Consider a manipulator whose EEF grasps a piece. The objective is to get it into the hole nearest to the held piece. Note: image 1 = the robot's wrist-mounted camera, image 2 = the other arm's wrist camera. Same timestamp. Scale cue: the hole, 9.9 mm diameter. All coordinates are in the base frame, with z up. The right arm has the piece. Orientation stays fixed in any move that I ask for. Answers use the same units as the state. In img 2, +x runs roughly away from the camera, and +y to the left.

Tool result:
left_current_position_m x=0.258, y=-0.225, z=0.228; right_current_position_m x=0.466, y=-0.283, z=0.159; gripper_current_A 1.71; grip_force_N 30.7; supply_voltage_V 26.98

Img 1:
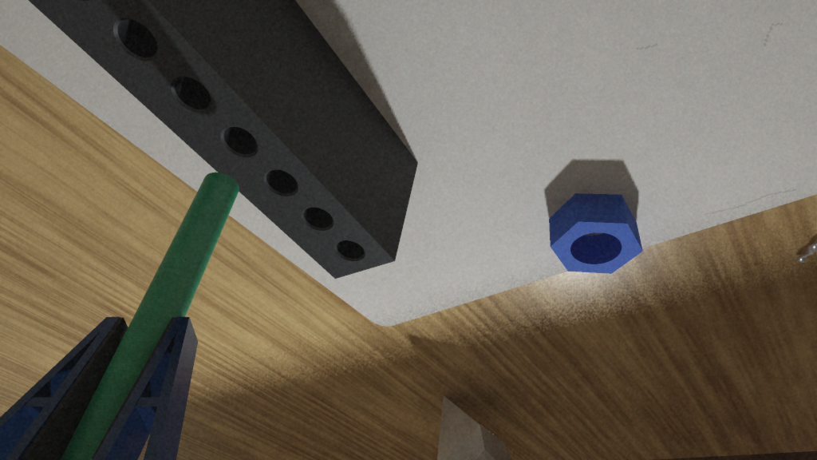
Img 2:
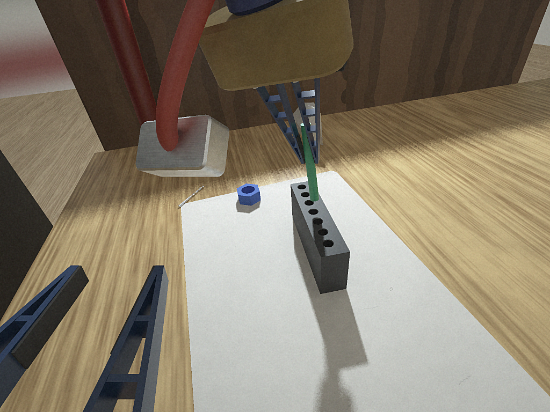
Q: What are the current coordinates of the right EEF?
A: x=0.466, y=-0.283, z=0.159

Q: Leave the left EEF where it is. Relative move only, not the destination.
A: x=0.000, y=0.000, z=0.000
